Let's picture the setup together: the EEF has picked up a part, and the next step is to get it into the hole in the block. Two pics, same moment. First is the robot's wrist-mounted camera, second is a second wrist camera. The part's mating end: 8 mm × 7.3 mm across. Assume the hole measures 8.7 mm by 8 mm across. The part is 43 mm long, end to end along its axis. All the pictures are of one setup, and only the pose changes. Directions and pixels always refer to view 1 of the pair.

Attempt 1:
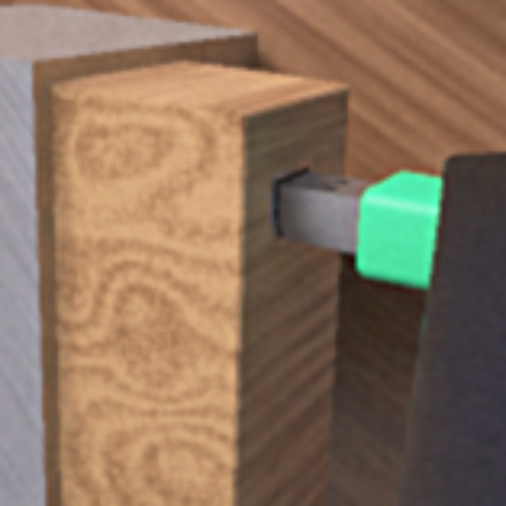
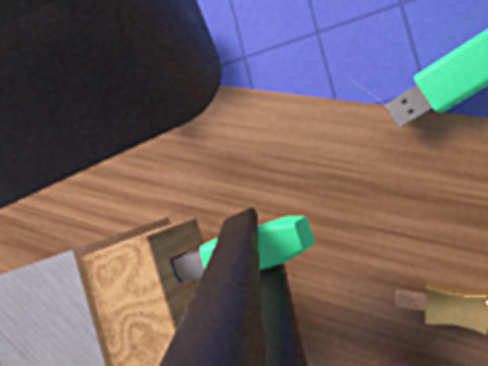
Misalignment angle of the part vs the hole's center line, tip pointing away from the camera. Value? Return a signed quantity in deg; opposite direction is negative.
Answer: 0

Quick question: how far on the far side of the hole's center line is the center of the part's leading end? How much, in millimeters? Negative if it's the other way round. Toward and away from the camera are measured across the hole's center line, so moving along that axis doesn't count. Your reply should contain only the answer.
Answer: 0

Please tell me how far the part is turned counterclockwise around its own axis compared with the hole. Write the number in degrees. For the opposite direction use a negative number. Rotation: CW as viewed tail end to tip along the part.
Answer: 0

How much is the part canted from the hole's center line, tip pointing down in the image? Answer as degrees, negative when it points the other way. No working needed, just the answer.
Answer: 0

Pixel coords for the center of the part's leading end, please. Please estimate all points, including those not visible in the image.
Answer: (293, 205)

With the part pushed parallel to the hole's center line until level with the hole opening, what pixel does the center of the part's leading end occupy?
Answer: (291, 205)

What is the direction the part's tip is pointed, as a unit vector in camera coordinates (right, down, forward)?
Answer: [-0.94, -0.16, 0.30]

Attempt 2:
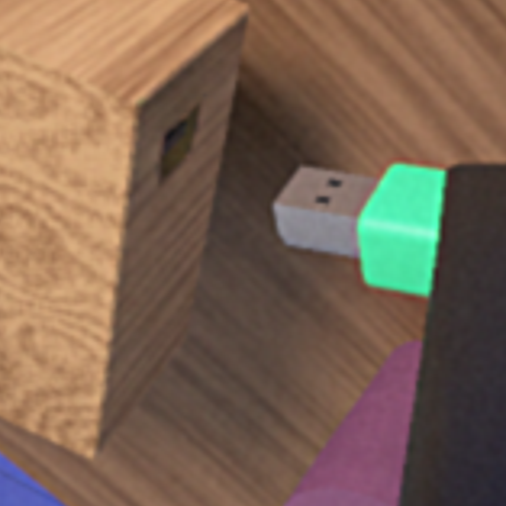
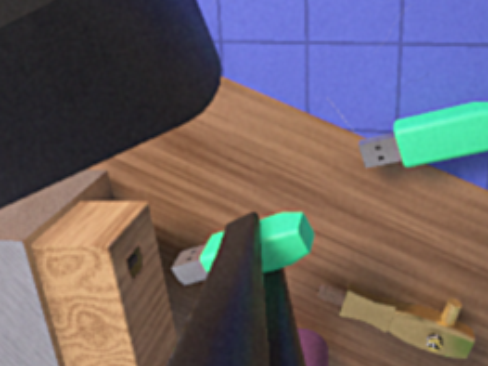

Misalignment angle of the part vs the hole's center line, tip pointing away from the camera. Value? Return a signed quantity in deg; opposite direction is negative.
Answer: 14

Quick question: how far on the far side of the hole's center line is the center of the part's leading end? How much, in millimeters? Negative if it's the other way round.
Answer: -1

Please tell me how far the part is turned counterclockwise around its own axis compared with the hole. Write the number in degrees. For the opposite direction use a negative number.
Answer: 3

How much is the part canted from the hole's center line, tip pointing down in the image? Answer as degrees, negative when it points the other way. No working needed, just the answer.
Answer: 13

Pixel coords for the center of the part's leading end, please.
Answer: (290, 207)

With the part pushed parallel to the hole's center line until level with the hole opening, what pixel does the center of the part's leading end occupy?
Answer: (171, 154)

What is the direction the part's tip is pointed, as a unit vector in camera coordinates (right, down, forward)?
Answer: [-0.95, -0.15, 0.26]

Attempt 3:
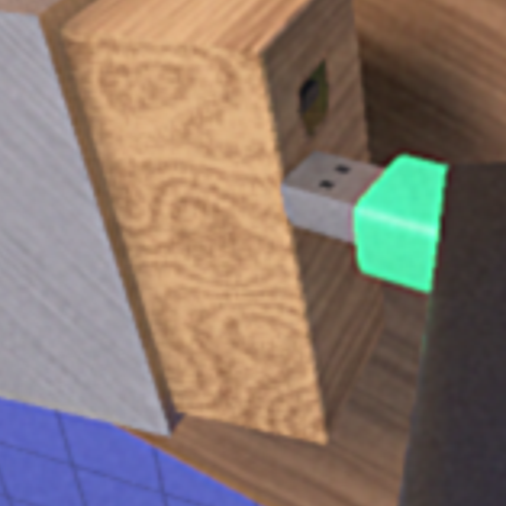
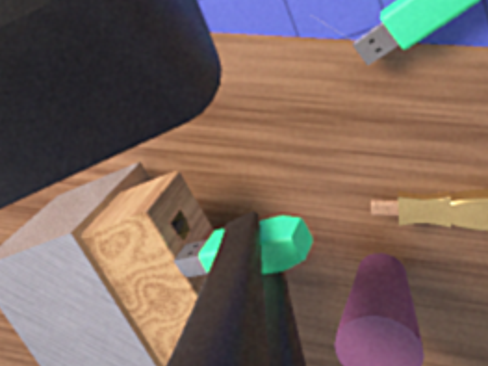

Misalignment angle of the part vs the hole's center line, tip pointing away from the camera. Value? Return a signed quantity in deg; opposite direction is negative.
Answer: 7

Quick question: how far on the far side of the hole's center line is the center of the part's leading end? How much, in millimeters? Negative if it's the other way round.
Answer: -3

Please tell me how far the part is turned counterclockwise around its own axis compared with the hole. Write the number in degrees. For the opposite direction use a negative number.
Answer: 1

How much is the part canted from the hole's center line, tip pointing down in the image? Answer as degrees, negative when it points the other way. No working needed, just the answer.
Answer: -6

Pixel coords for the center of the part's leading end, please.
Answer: (299, 189)

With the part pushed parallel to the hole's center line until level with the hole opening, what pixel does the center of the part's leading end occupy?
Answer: (294, 188)

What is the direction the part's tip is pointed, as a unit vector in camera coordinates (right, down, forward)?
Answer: [-0.90, -0.24, 0.36]

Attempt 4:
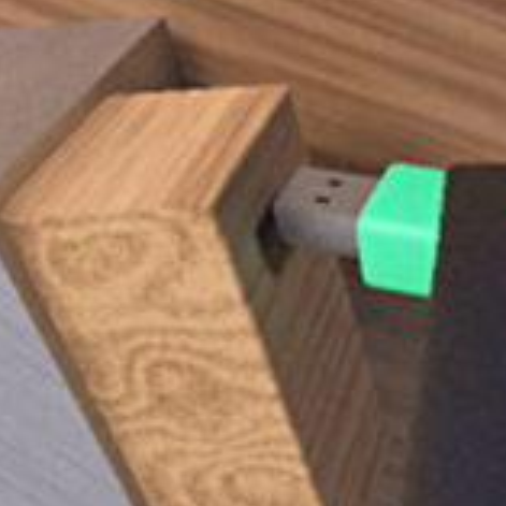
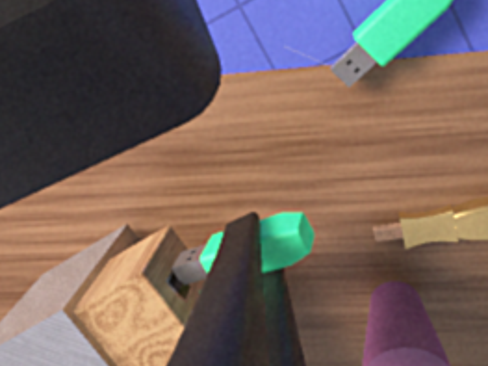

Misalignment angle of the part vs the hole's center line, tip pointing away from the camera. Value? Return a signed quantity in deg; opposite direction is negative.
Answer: 2

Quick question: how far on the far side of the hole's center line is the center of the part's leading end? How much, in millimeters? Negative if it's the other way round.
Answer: 0

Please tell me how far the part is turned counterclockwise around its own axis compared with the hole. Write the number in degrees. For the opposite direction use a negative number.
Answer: 1

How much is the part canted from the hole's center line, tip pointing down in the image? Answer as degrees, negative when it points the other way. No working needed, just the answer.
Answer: -11

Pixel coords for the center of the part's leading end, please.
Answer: (290, 207)

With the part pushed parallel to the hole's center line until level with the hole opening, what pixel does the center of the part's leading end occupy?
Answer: (276, 208)

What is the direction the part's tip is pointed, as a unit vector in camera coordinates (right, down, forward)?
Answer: [-0.95, -0.15, 0.26]

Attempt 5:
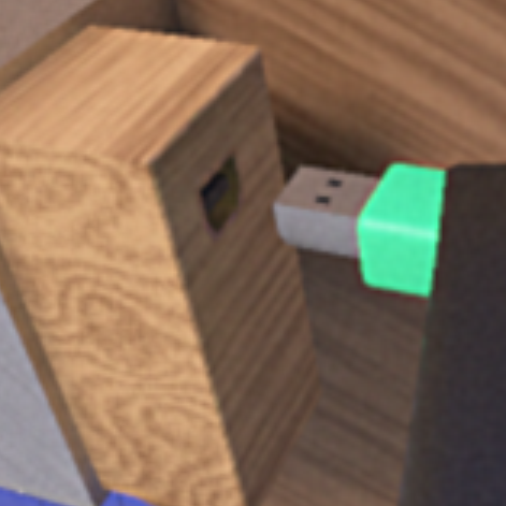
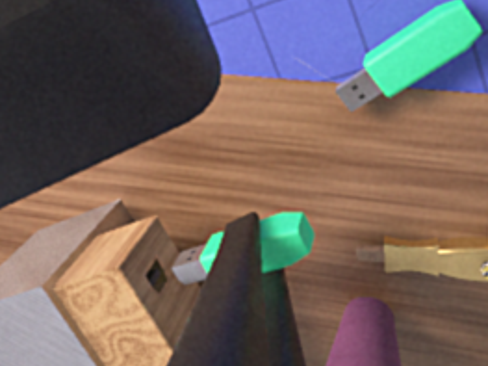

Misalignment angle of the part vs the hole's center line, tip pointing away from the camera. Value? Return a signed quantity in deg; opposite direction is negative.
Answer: 0

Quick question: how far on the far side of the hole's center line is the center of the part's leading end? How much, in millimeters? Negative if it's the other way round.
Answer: 0

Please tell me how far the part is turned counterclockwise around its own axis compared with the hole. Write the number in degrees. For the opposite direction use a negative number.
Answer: 0

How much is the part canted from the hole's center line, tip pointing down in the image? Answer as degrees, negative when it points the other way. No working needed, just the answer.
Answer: 0

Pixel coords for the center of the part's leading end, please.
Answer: (290, 207)

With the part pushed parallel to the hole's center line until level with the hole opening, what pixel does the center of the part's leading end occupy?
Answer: (222, 196)

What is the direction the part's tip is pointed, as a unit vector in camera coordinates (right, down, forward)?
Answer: [-0.95, -0.15, 0.26]

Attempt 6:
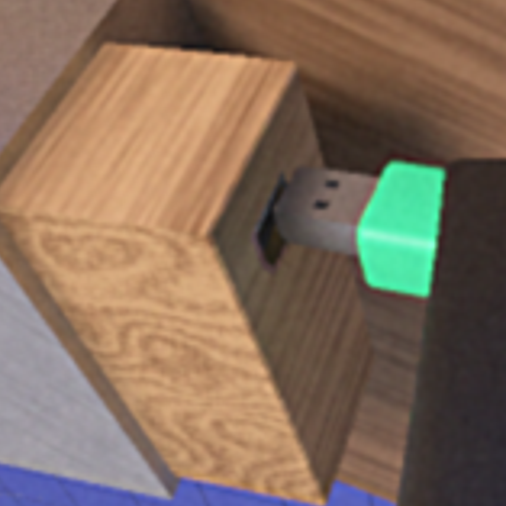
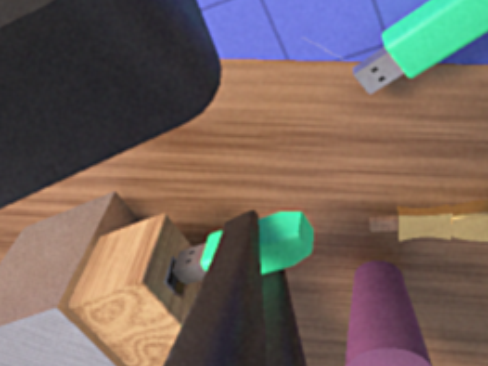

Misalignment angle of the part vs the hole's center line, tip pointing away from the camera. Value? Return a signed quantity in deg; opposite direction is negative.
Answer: 3

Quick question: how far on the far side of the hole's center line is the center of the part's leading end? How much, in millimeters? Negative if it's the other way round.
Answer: 3

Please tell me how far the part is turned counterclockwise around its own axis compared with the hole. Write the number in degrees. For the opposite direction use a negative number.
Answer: -2

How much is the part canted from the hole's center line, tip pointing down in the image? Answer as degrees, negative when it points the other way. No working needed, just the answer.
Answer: -2

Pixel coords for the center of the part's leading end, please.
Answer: (290, 207)

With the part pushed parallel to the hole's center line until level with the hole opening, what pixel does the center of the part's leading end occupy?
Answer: (287, 207)

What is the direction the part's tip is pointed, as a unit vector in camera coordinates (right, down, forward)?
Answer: [-0.95, -0.15, 0.26]
